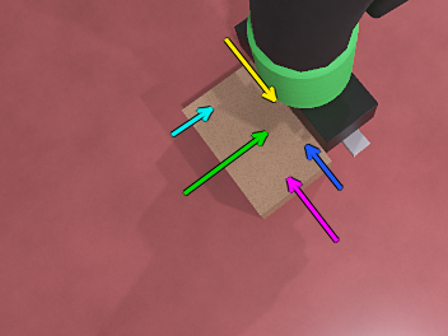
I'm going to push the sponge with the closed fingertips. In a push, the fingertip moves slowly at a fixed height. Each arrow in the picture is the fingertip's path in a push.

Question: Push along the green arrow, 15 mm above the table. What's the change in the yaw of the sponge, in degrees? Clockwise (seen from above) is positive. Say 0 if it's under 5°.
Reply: 0
